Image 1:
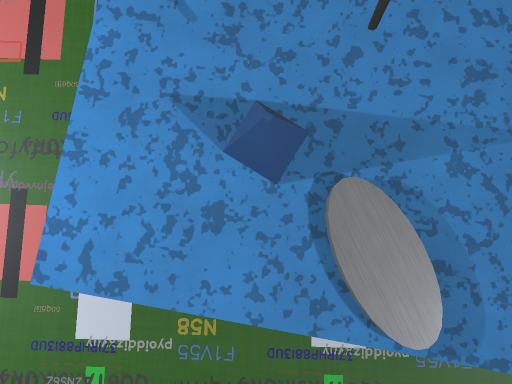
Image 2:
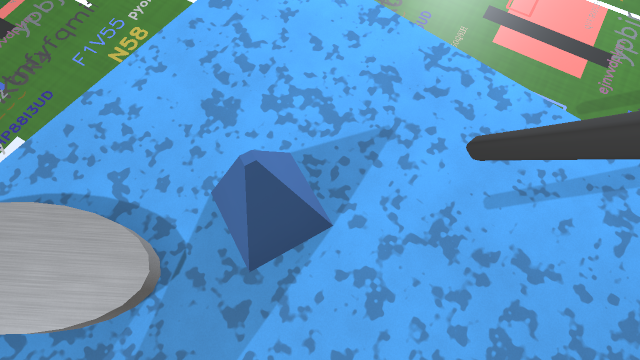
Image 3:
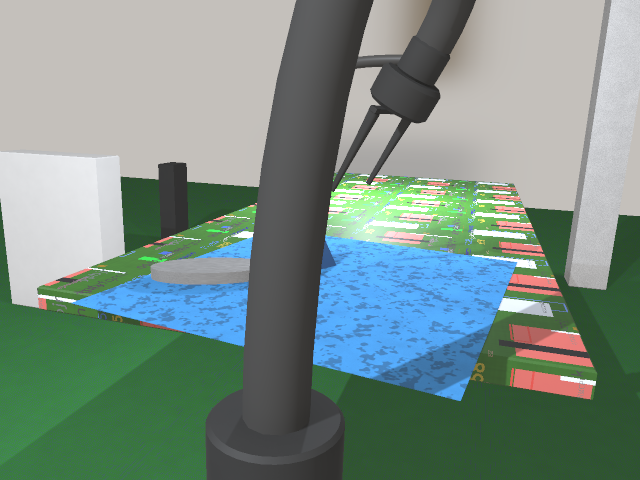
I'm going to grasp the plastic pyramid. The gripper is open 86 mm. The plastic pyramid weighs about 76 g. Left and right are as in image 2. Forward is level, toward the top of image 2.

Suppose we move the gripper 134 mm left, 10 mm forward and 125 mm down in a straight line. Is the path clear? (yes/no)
no
